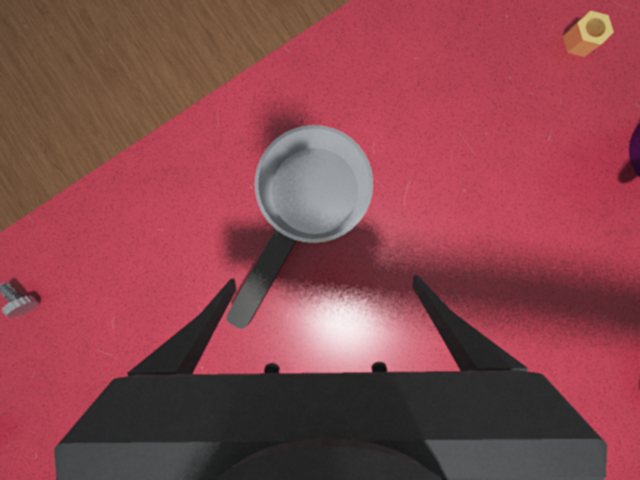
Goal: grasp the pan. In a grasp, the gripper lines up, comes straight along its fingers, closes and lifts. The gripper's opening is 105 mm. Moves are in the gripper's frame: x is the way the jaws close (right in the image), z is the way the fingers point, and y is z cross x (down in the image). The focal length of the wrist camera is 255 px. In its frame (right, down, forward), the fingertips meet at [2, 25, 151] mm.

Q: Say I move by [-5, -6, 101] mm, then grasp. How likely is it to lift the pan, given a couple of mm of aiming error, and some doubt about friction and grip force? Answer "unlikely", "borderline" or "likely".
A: borderline
